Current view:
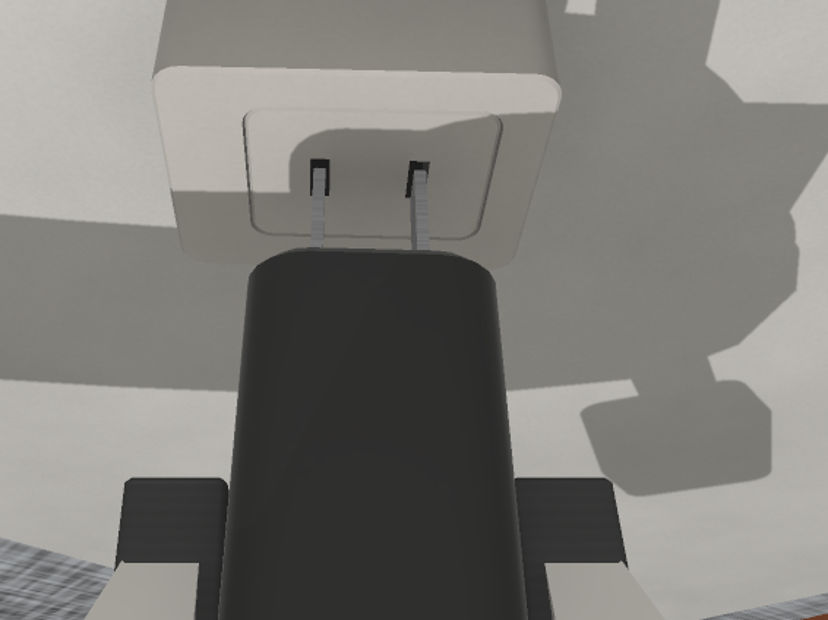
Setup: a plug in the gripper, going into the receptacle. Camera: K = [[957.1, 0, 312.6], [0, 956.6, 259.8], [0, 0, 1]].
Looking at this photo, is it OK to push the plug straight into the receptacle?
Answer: Yes. It's lined up and straight, so slide it straight in.
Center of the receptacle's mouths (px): (368, 179)
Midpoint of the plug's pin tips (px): (368, 183)
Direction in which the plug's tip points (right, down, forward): [0.03, -0.81, 0.59]
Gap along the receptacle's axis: 0.001 m
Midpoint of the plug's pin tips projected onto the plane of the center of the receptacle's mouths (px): (368, 176)
